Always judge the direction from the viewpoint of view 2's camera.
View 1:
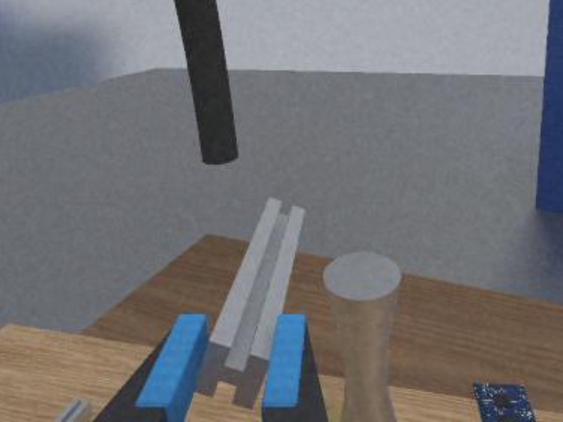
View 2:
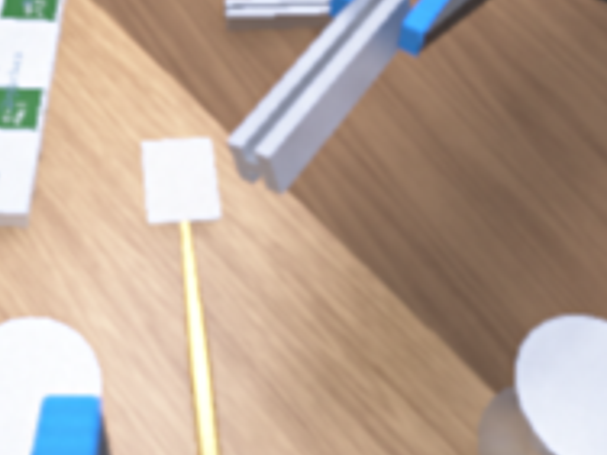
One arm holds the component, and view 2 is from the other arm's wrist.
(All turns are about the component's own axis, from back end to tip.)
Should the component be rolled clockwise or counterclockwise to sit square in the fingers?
clockwise
